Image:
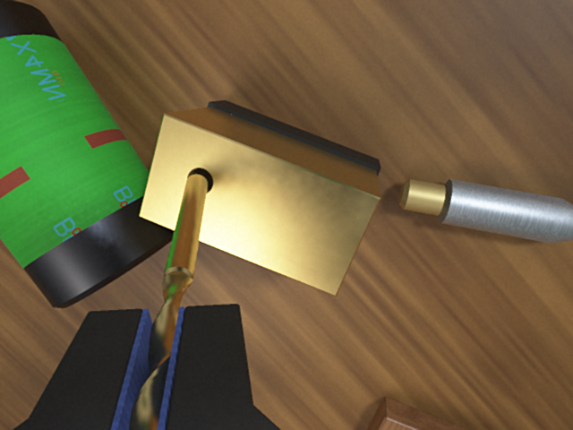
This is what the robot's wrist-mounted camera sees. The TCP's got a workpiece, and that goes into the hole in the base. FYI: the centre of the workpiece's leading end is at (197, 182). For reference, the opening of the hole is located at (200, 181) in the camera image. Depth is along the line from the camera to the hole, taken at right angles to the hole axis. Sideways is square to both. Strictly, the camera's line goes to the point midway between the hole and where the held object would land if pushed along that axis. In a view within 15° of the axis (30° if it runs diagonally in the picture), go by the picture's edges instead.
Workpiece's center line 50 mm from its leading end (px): (160, 366)
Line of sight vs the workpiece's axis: 32°
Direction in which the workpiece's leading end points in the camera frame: [-0.07, -0.59, 0.81]
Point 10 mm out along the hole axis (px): (183, 191)
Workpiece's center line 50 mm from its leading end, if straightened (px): (48, 270)
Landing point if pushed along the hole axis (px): (200, 180)
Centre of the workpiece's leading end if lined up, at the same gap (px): (197, 183)
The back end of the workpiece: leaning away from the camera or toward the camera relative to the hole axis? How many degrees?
Toward, 2°
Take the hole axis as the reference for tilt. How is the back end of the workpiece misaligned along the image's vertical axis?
Tilted down
